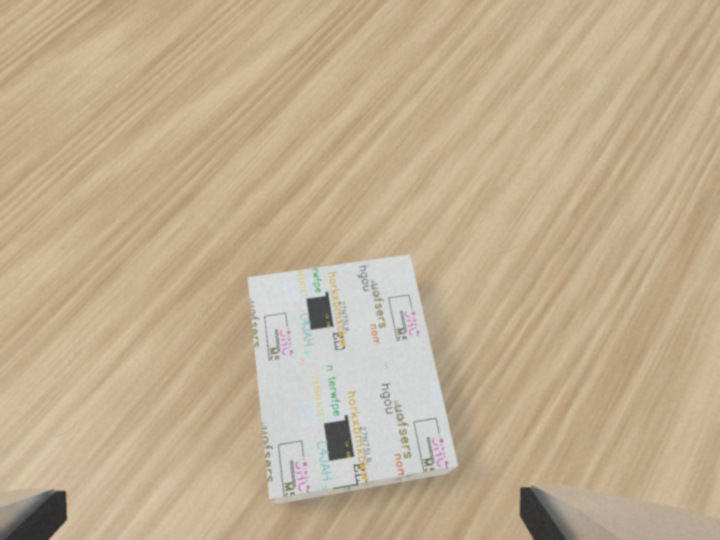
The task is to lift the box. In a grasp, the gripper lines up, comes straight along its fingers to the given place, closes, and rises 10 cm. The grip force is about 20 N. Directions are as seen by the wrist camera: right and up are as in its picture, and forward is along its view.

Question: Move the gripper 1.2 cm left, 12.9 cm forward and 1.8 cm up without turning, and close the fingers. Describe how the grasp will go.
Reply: A finger hits the box on the way in.

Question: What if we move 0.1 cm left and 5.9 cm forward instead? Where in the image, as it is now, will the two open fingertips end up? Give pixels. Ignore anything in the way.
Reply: (159, 427) and (463, 426)

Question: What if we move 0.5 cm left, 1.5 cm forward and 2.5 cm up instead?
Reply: (78, 367) and (478, 366)

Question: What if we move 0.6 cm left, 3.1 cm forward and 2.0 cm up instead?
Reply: (104, 377) and (464, 376)
